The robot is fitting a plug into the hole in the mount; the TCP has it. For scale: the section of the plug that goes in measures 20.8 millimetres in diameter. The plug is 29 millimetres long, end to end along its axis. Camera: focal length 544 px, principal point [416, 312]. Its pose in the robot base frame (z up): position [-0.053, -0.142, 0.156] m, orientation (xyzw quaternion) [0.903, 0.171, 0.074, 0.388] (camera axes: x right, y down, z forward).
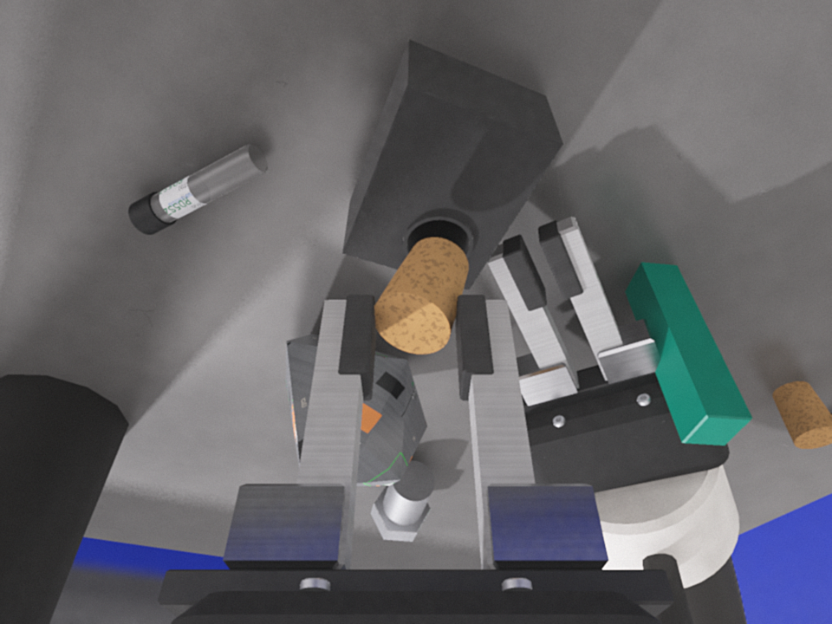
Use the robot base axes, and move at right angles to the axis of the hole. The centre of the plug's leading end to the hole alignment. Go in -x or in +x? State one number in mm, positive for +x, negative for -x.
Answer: 2
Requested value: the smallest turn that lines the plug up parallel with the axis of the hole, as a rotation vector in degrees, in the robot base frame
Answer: [-2, 18, 0]
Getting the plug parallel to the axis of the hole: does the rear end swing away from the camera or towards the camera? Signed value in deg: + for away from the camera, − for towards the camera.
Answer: 6
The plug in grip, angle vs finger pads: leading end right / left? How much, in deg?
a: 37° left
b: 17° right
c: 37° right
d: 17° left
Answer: b
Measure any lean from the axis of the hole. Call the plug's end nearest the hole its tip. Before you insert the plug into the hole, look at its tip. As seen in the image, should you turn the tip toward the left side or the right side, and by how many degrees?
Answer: The left side, 17 degrees
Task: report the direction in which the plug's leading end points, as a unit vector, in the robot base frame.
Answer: [0.30, 0.03, -0.95]
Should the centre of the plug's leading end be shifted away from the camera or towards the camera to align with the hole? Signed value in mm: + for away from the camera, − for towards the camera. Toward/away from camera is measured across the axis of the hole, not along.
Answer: 5
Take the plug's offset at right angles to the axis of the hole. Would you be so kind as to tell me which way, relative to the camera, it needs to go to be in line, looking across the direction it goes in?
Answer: Away from the camera
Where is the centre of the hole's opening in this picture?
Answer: [438, 245]
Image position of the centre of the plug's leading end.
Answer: [439, 263]
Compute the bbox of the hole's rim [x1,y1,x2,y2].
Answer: [406, 219, 469, 268]
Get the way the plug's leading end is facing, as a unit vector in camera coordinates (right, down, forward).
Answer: [0.29, -0.64, 0.71]
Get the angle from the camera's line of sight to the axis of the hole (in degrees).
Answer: 40°
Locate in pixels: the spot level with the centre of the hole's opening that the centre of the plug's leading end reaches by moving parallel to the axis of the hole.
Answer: [437, 234]
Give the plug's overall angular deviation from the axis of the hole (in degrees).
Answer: 18°
